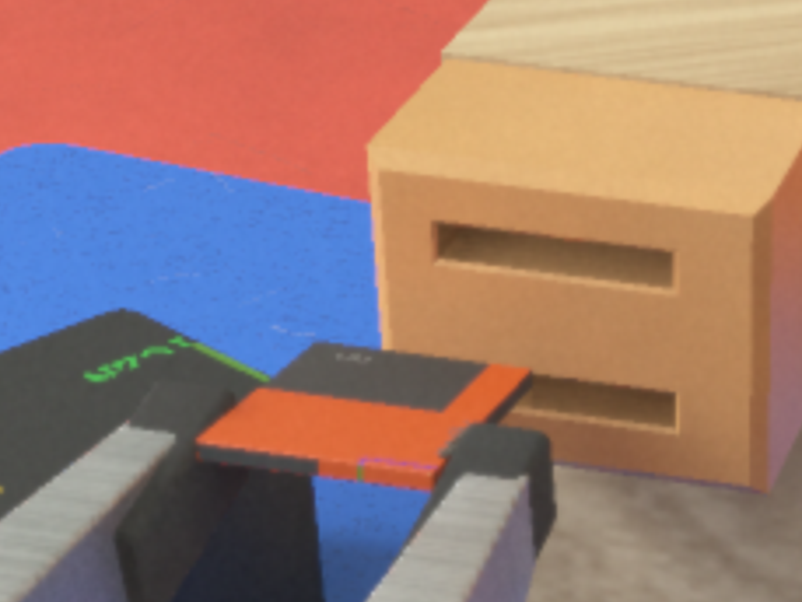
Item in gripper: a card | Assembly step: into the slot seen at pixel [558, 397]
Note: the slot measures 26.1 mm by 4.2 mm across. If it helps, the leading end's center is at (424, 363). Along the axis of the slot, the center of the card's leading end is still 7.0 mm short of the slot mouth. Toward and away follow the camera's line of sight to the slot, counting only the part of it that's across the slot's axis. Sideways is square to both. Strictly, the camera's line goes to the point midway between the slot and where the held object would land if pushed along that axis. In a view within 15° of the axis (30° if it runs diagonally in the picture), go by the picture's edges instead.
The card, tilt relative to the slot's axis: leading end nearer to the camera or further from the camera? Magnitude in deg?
further, 6°
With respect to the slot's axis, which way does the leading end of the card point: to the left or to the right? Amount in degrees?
right, 4°
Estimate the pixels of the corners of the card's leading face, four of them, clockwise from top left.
(316, 339), (532, 368), (532, 387), (317, 358)
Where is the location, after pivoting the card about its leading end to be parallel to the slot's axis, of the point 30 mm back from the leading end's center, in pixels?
(324, 495)
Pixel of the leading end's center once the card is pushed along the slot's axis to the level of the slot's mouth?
(445, 335)
